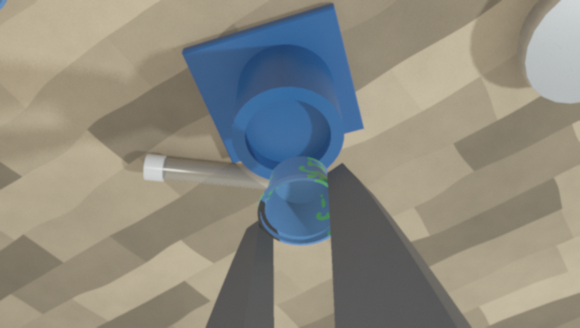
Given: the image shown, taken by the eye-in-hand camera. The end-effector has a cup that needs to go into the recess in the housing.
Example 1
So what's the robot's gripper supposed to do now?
It's lined up and straight, so slide it straight in.
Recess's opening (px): (288, 137)
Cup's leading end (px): (300, 180)
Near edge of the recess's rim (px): (285, 99)
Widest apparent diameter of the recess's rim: 86 px
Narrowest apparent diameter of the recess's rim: 72 px
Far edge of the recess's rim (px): (290, 172)
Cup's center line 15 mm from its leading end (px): (302, 207)
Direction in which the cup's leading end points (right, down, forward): [-0.03, -0.59, 0.81]
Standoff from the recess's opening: 23.9 mm
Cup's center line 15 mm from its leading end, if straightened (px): (302, 207)
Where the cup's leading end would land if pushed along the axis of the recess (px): (297, 145)
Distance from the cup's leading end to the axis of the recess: 5.2 mm
